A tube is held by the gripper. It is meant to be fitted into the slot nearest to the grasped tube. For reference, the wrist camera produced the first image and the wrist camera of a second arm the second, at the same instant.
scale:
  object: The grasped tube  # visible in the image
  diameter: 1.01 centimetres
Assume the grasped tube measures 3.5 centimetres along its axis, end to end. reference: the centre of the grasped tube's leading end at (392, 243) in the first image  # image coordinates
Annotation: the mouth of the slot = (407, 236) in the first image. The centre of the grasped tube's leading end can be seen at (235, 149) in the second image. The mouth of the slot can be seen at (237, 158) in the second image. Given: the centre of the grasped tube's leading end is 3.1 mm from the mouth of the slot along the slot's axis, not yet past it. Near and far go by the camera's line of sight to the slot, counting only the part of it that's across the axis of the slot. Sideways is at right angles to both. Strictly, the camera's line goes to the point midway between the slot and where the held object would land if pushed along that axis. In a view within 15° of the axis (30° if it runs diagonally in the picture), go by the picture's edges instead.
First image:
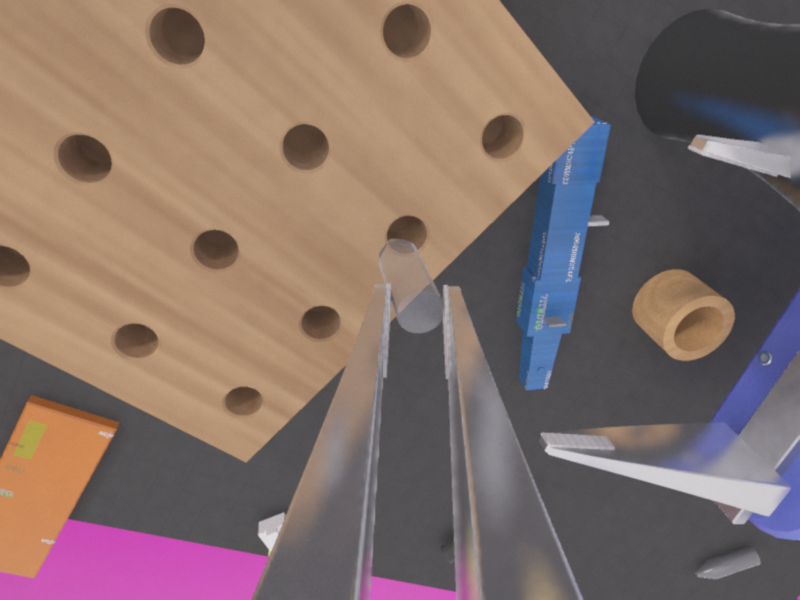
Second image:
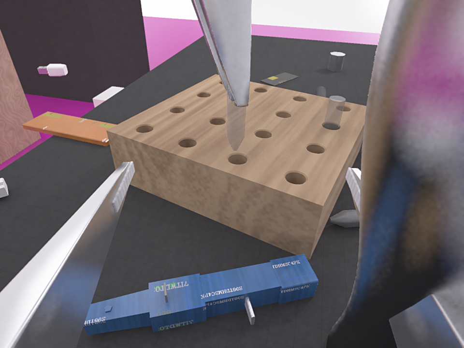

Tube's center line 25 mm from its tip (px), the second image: (236, 108)
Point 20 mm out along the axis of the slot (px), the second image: (239, 126)

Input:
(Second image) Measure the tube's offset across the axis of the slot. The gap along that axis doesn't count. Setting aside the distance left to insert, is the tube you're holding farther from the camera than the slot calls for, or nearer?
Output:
Farther

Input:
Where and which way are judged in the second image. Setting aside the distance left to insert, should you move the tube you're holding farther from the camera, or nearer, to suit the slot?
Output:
Nearer
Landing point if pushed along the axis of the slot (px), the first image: (390, 238)
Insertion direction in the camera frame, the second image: [-0.02, 0.81, 0.58]
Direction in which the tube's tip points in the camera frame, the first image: [-0.18, -0.49, 0.85]
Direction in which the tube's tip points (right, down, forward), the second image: [-0.02, 0.81, 0.58]
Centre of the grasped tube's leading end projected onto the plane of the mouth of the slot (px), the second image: (234, 154)
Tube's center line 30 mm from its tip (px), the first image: (415, 300)
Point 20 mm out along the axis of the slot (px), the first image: (423, 269)
